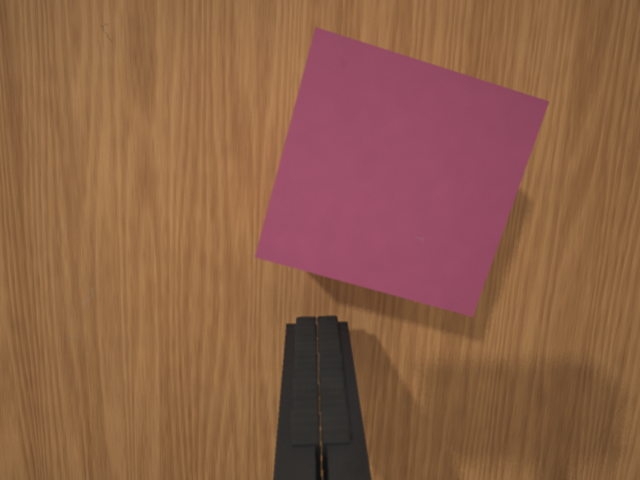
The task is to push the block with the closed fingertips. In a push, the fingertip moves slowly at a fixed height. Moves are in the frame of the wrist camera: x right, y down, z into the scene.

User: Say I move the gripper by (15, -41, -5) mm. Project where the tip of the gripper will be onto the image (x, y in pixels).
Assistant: (362, 230)

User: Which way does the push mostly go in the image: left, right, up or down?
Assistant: up

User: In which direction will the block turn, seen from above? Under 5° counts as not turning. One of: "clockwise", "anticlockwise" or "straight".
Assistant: straight

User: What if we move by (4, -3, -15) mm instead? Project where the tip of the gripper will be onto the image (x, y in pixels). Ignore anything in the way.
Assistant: (329, 349)

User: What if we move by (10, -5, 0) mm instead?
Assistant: (346, 330)

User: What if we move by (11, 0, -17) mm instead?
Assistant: (351, 361)

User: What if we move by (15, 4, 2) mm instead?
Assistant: (358, 352)

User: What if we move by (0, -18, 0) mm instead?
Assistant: (317, 292)
